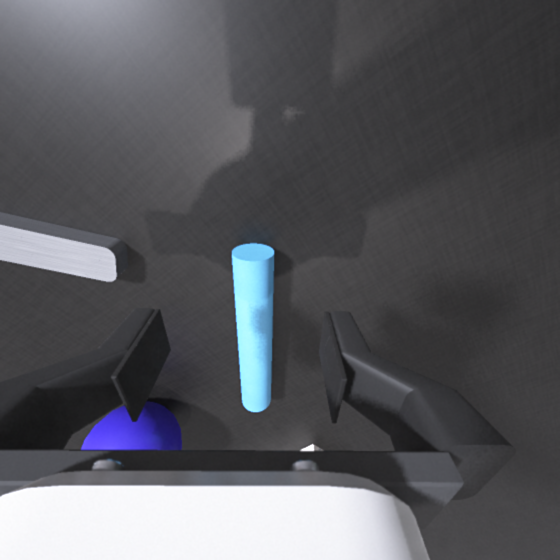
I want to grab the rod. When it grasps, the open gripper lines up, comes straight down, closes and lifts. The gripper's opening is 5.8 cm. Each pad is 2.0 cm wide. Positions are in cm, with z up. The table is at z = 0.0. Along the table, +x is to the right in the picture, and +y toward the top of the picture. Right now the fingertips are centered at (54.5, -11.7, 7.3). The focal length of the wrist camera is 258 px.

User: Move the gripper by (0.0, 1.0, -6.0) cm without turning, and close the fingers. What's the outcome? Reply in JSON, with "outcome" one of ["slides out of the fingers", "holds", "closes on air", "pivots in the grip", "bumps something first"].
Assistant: {"outcome": "holds"}
